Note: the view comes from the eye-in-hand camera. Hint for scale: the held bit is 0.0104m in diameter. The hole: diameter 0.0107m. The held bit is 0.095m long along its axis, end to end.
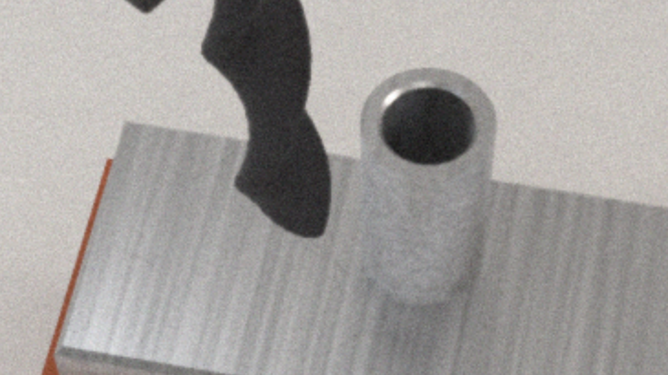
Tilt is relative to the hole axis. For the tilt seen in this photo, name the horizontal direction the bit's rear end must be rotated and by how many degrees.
Right, 3°
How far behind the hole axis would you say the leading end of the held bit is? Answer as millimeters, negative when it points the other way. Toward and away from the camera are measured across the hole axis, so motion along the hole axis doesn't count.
-11.7
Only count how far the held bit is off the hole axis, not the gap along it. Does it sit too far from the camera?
No.
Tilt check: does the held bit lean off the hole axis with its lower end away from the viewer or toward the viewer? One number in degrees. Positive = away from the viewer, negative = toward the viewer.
6
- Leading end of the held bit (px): (288, 208)
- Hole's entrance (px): (428, 122)
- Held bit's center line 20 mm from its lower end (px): (269, 115)
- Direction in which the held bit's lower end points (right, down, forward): [0.07, 0.34, 0.94]
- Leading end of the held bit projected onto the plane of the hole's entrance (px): (288, 210)
